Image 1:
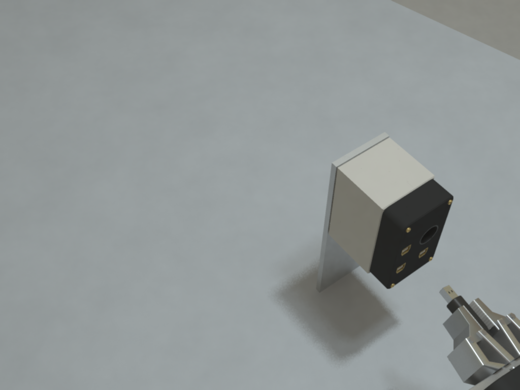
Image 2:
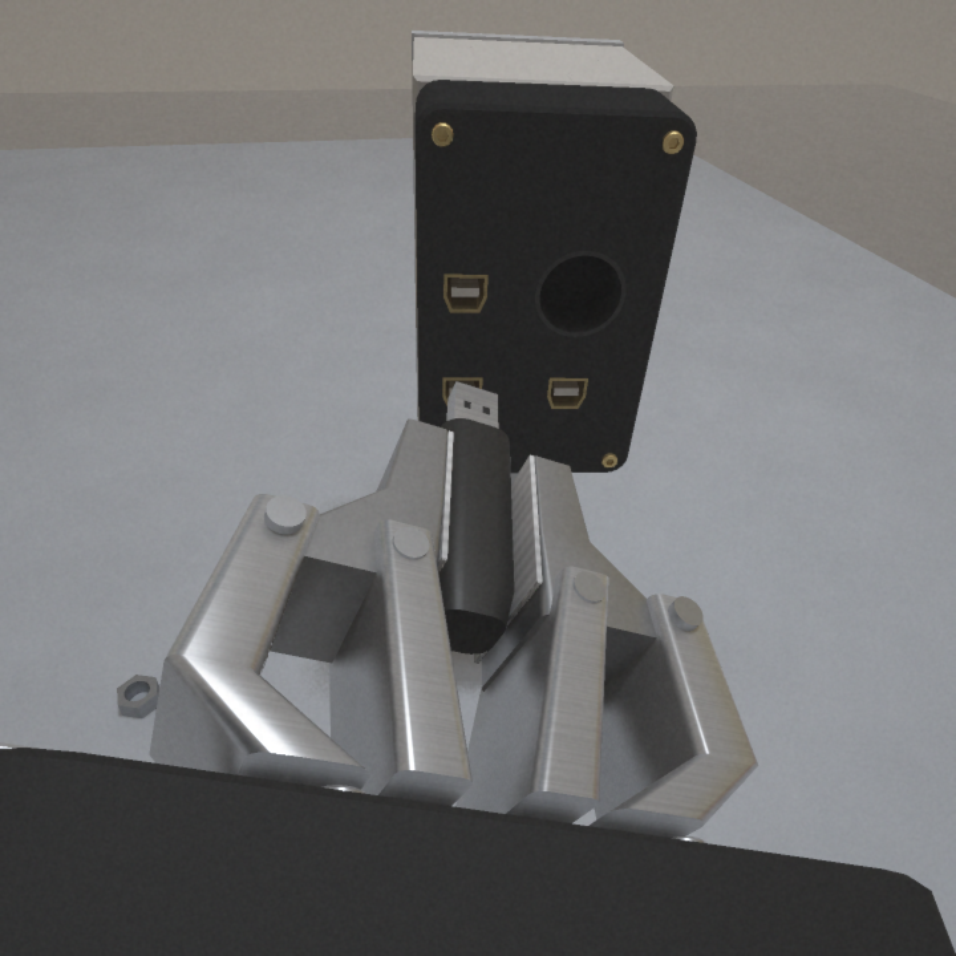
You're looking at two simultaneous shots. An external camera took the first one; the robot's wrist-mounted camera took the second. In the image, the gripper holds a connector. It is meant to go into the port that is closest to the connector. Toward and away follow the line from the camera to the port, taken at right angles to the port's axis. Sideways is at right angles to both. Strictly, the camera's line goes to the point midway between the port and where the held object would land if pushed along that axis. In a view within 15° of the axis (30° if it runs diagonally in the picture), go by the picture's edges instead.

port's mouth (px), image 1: [405, 250]
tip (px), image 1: [443, 288]
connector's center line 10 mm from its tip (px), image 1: [451, 298]
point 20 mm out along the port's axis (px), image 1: [423, 266]
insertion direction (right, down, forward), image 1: [-0.60, -0.62, 0.50]
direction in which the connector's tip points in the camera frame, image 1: [-0.54, -0.73, 0.43]
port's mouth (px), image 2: [465, 293]
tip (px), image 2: [469, 401]
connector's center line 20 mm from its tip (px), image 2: [467, 480]
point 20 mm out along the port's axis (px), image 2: [470, 335]
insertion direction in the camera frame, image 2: [-0.07, -0.63, 0.77]
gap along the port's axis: 44.4 mm
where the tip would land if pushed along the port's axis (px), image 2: [459, 296]
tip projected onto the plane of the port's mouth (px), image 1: [404, 251]
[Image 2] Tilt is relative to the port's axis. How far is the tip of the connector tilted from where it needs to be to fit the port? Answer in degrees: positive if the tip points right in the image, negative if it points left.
+5°
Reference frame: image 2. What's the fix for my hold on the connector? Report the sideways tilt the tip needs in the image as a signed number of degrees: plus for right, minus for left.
-5°
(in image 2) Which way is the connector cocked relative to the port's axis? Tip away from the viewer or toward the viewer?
toward
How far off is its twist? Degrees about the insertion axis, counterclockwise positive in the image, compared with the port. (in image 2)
-19
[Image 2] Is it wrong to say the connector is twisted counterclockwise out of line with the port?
Yes
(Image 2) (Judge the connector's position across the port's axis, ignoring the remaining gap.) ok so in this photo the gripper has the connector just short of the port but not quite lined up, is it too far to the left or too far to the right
too far to the left
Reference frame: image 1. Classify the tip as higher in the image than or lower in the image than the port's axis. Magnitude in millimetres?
1.5 mm lower
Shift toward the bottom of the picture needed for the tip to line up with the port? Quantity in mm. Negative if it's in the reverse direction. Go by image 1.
-1.5
